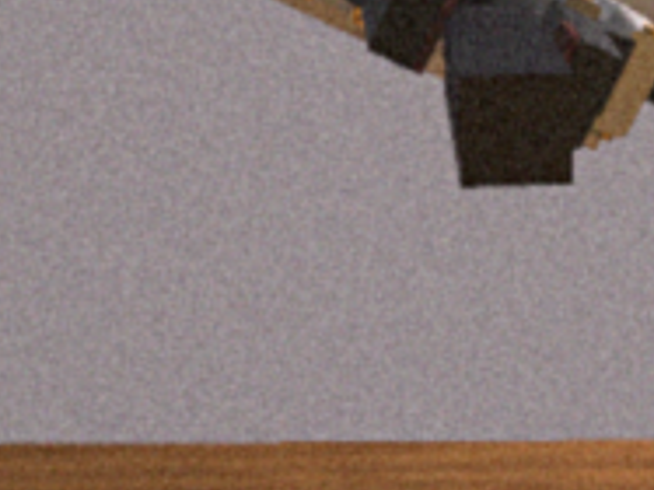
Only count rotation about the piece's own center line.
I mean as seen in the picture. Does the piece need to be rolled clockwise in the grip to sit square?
Yes
